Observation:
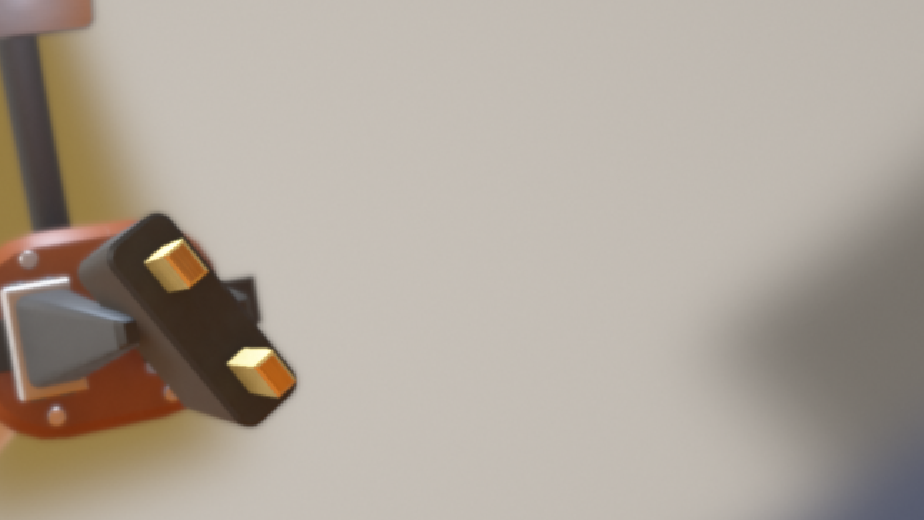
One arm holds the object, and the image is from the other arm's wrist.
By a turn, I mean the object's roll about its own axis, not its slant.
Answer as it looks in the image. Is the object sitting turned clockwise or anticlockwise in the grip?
Anticlockwise
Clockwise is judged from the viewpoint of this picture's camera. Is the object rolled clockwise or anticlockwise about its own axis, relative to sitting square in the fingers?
Anticlockwise
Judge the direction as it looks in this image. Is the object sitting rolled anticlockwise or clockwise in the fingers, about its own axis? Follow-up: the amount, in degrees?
29.7° anticlockwise
